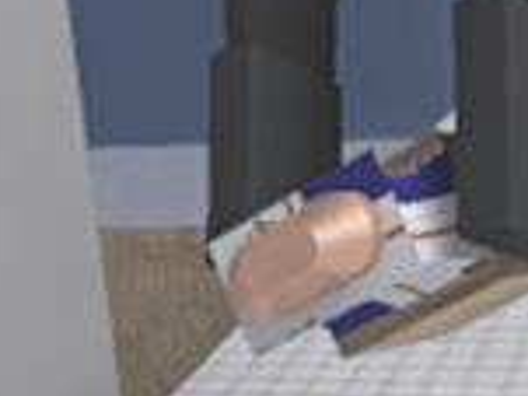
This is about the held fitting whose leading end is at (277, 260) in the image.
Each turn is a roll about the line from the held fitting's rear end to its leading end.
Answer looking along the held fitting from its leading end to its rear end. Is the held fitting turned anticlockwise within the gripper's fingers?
yes

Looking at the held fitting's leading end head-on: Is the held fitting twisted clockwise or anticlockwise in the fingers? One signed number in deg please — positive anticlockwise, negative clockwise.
19
